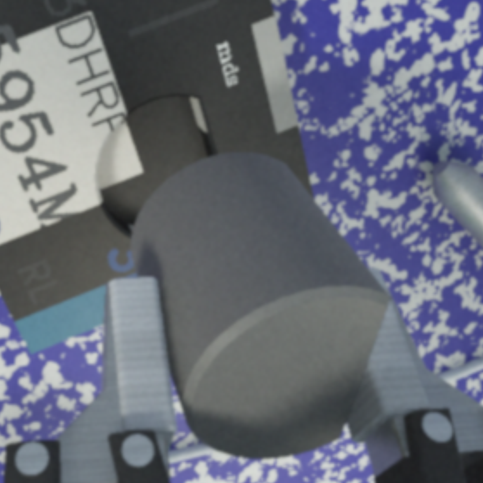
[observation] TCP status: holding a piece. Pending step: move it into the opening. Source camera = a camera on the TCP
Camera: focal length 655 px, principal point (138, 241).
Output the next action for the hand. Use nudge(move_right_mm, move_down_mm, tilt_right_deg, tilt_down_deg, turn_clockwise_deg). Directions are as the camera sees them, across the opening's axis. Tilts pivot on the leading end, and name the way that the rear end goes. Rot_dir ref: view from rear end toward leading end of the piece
nudge(0.0, -0.1, 0, -11, -19)
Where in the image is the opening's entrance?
(174, 174)
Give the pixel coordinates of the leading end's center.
(221, 232)
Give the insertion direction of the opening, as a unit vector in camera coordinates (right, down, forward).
[-0.21, -0.42, 0.88]
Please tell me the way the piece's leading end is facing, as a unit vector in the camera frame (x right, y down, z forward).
[-0.21, -0.58, 0.79]
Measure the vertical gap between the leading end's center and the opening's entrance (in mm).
38.0
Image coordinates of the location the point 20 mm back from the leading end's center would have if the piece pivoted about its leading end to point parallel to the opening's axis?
(255, 275)
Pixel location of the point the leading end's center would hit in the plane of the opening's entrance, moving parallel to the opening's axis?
(174, 174)
